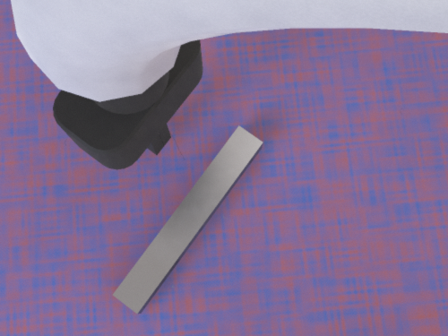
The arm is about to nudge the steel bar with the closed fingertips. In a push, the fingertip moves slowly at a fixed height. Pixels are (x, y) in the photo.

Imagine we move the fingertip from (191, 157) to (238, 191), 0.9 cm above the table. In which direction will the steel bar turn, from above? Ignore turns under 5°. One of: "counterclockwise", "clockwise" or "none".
clockwise
